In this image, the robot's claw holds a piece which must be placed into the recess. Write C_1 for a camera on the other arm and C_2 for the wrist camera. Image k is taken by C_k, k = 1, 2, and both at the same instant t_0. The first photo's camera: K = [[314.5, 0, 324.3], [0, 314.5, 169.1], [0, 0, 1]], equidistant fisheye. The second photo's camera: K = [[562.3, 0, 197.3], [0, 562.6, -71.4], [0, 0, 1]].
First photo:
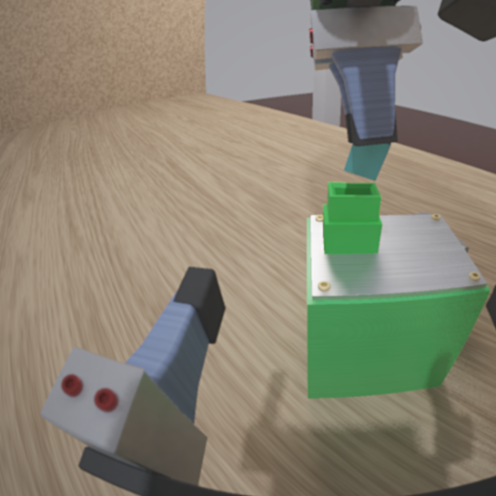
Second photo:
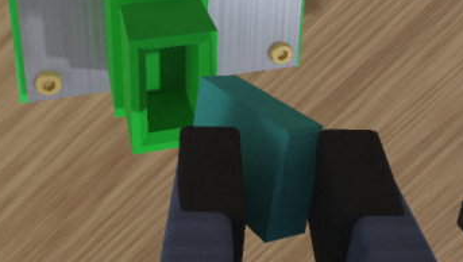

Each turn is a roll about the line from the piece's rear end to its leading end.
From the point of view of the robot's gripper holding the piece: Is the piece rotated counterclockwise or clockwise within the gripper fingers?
Clockwise
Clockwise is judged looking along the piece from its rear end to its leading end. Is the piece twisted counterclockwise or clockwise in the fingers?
Clockwise
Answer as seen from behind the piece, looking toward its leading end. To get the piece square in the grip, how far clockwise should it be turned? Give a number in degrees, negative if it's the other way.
-9
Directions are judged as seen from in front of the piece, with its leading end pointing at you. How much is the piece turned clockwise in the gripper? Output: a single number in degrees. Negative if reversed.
-9
